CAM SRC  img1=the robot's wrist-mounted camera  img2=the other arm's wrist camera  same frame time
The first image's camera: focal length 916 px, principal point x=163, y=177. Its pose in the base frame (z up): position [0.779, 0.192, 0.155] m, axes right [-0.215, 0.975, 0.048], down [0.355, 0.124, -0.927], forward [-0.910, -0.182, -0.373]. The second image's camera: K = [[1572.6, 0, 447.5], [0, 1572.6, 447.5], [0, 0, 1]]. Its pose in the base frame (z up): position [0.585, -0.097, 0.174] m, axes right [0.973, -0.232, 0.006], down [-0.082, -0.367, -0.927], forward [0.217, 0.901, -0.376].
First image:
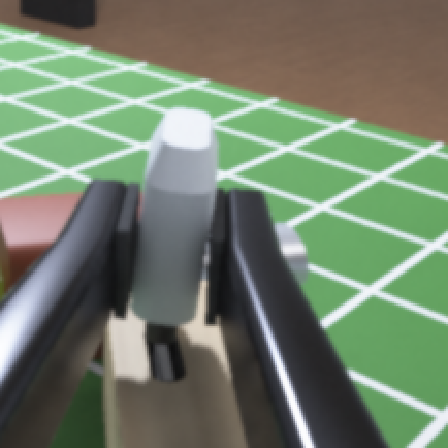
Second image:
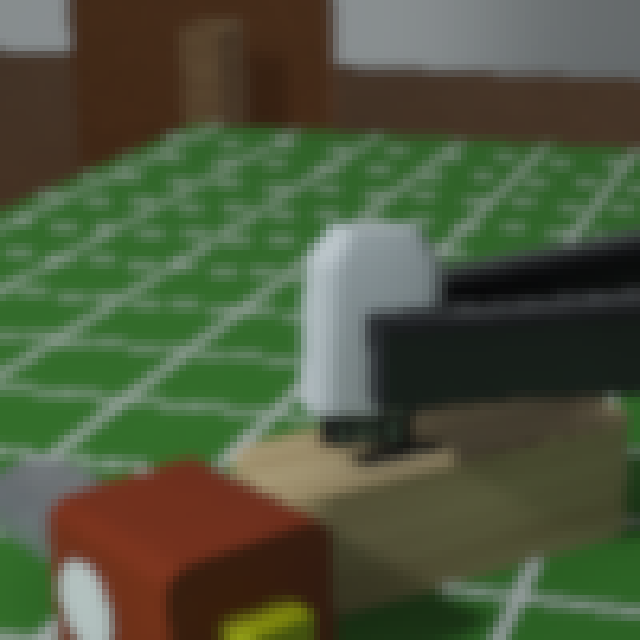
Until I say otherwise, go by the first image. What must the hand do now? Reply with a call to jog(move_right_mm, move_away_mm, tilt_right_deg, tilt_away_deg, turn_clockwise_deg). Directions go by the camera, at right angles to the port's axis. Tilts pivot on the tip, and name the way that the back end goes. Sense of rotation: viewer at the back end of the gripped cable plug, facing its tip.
jog(0.7, -6.7, -4, 6, -10)
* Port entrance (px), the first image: x=164, y=352
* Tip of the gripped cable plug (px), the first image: x=162, y=316
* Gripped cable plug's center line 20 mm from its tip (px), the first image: x=174, y=224
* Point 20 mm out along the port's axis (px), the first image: x=169, y=254
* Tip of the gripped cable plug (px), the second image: x=365, y=441
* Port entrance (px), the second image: x=398, y=453
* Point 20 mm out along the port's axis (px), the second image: x=397, y=350
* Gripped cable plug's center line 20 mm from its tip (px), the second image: x=372, y=333
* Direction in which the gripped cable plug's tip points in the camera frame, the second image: [-0.07, 0.96, 0.28]
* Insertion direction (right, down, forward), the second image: [-0.01, 0.93, 0.38]
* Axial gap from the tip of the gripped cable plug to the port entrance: 0.4 cm
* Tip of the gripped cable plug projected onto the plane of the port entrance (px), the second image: x=366, y=460
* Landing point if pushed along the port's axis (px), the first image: x=161, y=333
